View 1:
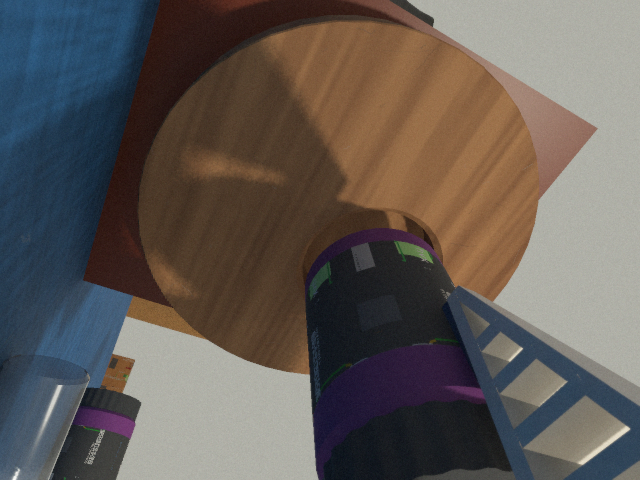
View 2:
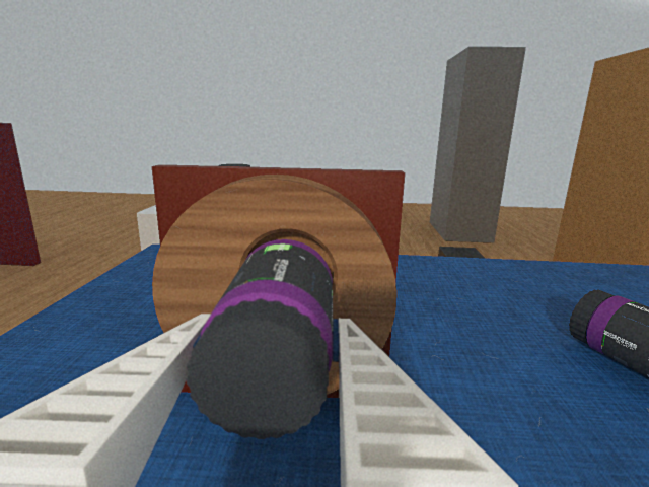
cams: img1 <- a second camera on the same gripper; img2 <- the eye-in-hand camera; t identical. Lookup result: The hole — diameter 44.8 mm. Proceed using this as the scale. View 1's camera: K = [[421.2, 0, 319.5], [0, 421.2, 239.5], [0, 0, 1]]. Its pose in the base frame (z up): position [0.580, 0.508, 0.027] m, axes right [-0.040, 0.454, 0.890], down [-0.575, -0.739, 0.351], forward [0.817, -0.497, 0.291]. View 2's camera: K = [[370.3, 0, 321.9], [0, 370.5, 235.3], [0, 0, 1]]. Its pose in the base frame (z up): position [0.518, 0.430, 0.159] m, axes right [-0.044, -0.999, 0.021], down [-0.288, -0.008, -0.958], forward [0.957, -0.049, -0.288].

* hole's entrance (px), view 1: (370, 273)
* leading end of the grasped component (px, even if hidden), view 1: (373, 284)
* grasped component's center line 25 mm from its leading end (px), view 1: (389, 341)
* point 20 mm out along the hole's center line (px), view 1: (382, 313)
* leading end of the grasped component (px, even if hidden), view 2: (286, 282)
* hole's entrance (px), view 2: (288, 276)
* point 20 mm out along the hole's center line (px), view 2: (282, 294)
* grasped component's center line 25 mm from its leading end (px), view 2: (279, 306)
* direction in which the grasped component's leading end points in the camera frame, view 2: [0.03, -0.29, 0.96]
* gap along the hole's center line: 6.4 mm
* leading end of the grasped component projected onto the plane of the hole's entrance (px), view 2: (287, 276)
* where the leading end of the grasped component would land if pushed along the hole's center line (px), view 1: (369, 272)

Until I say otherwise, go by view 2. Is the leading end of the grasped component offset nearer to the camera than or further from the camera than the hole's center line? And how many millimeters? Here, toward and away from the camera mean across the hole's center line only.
further, 0.3 mm

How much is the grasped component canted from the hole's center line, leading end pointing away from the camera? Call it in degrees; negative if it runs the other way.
0

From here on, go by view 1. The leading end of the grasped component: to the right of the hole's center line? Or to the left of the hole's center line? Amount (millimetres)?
left, 0.1 mm

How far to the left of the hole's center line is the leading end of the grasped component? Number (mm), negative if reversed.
0.1
